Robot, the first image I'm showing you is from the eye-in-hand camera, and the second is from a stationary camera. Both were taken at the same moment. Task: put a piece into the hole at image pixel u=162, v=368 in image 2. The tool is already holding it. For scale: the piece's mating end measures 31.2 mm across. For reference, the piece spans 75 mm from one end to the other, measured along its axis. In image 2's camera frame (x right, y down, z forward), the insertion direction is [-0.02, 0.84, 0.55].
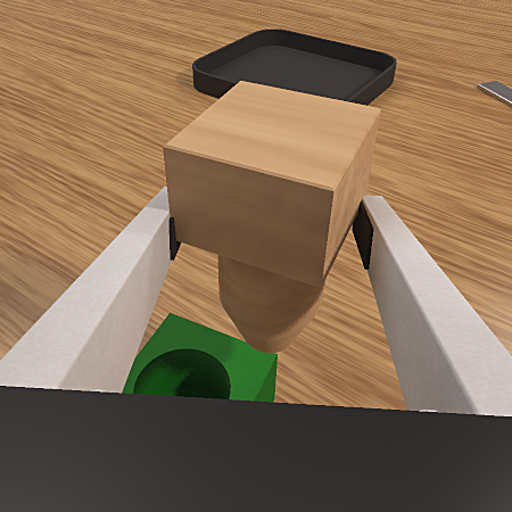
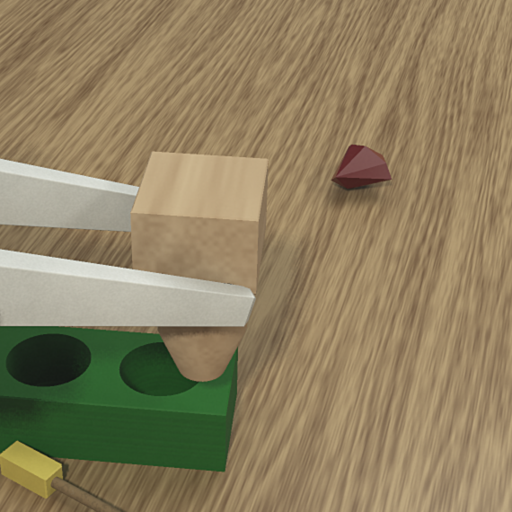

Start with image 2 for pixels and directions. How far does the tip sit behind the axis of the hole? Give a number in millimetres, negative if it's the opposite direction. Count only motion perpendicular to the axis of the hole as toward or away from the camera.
-25.7

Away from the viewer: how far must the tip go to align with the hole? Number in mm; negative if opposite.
+25.7

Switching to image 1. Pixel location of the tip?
(268, 331)

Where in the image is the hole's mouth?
(182, 388)

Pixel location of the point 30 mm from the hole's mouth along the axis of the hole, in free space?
(175, 330)

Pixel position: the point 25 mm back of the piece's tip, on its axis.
(271, 276)

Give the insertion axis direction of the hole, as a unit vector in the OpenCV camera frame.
[-0.01, 0.80, 0.60]

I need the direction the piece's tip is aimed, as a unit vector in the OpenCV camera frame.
[-0.01, 0.80, 0.60]

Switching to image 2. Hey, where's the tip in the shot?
(201, 366)

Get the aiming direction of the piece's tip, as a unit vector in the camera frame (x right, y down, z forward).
[-0.02, 0.84, 0.55]

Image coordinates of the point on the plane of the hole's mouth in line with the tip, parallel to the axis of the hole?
(201, 412)

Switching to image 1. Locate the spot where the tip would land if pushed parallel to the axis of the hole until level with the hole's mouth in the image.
(266, 371)
